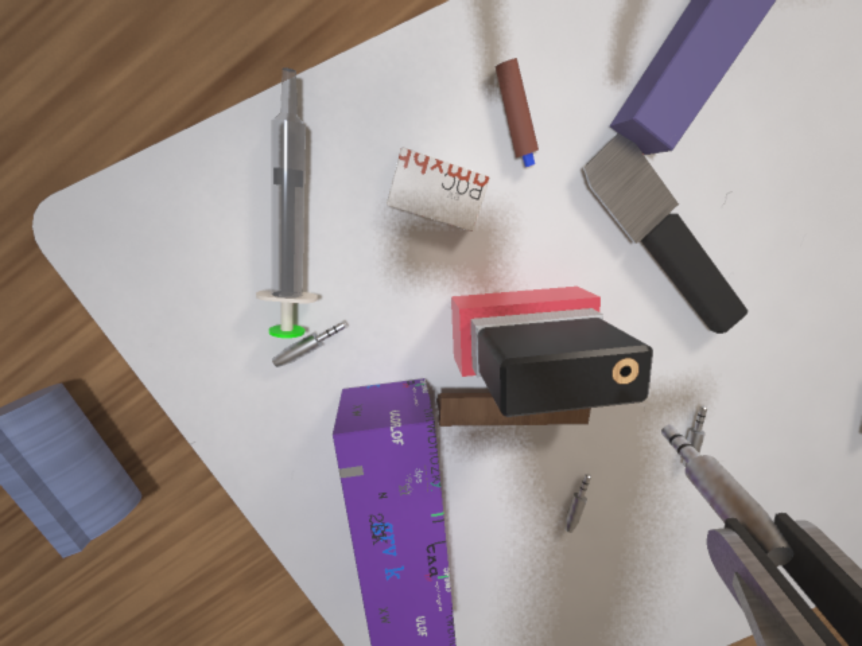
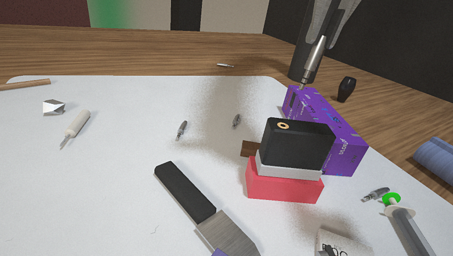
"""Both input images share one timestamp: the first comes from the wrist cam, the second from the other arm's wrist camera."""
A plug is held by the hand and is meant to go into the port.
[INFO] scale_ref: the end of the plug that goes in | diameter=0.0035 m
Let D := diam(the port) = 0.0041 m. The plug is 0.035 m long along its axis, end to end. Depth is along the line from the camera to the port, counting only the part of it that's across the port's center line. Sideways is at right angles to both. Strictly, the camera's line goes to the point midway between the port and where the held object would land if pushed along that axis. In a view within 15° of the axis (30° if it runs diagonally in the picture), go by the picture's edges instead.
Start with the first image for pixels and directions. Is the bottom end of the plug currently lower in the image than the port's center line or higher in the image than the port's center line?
Lower
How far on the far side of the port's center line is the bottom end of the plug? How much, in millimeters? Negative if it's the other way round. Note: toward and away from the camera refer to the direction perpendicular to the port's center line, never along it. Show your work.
The first image: tip at [667, 429], port at [625, 371]
The second image: tip at [300, 89], port at [283, 125]
Let g be the gap along the axis, d the offset away from the first image's camera, and s the offset downward in the first image
s ≈ 5.6 mm
In the first image it looks 15.8 mm out along the axis: 0.63 g + 0.78 d - 0.02 s = 15.8
In the second image it looks 26.9 mm out along the axis: 0.88 g + 0.15 d + 0.44 s = 26.9
Solving: g = 28.2 mm, d = -2.4 mm
Answer: -2.4
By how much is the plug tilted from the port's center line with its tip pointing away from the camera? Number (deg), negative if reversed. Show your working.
Tip at [667, 429]
30 mm back along its center line: [755, 529]
If it were straight, that would be at [776, 518]
The difference has a component of 4.6 px nearer to the camera
At about 4.0 px/mm, that's 4.6 / 4.0 = 1.2 mm
Its back end leans asin(1.2 / 30) = 2° that way, so its tip points further from the camera
Answer: 2
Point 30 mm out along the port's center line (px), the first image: [694, 420]
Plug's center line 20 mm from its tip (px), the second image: [313, 60]
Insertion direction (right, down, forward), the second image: [-0.14, 0.84, 0.52]
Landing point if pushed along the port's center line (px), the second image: [288, 124]
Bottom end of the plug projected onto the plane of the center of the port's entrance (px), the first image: [608, 381]
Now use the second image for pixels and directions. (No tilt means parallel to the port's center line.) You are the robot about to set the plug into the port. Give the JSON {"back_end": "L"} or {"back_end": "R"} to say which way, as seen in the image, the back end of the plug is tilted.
{"back_end": "R"}
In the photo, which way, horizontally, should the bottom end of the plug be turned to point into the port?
Right
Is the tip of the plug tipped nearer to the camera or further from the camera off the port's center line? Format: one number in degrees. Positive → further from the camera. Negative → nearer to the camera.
-6
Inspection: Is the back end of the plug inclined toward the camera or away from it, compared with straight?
The back end is inclined 6° away from the camera.
